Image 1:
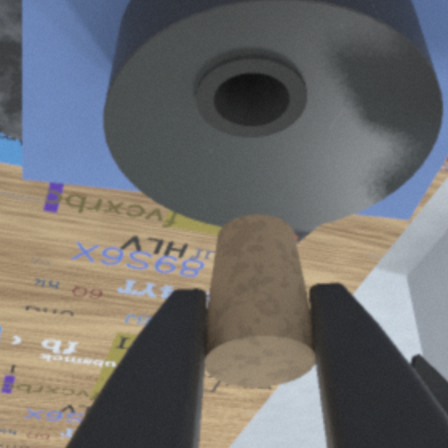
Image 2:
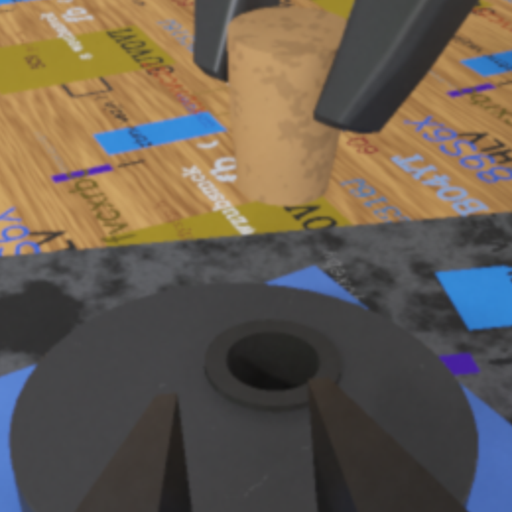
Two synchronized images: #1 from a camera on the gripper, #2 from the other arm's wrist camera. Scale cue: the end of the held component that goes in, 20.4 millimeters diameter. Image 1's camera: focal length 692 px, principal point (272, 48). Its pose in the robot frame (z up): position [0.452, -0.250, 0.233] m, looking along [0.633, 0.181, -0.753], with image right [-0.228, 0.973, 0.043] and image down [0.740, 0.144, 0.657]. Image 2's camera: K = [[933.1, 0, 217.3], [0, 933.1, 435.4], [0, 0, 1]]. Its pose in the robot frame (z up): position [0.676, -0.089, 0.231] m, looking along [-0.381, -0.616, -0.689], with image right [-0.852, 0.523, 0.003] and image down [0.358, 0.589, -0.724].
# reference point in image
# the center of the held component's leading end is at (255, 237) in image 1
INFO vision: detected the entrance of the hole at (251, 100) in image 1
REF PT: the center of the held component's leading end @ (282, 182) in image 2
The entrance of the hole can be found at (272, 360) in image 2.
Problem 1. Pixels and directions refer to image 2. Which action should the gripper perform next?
It's lined up and straight, so guide it straight in.
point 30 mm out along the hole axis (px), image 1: (254, 190)
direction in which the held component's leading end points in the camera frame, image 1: [-0.05, -0.66, 0.75]
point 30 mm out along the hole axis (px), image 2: (279, 241)
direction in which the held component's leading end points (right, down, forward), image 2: [-0.01, 0.72, 0.69]
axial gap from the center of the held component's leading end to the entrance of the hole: 42.9 mm
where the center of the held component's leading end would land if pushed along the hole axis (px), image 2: (272, 360)
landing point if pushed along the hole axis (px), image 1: (251, 100)
